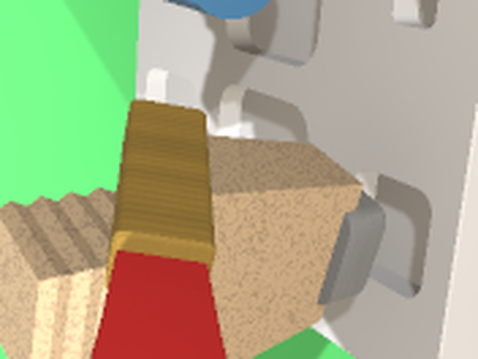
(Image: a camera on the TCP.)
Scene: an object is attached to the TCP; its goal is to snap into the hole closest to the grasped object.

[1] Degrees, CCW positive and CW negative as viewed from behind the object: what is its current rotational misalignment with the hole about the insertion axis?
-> -15°

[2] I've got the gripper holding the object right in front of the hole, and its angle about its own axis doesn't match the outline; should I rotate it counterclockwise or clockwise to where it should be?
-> Rotate it 15° counterclockwise.

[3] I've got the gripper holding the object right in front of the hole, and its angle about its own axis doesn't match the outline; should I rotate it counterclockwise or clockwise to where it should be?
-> Rotate it 15° counterclockwise.

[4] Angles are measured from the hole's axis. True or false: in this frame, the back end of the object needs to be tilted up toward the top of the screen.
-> True

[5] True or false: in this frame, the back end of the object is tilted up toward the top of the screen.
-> False

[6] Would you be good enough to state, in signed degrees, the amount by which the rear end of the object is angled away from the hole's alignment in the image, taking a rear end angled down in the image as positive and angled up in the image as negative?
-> +3°

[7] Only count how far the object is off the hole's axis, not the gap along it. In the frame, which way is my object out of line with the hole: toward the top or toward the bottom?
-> top

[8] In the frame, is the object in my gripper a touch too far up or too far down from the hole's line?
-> up

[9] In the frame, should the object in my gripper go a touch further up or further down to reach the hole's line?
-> down

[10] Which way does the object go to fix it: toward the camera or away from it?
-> Toward the camera, 5 mm.

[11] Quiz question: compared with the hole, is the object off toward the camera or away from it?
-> Away from it
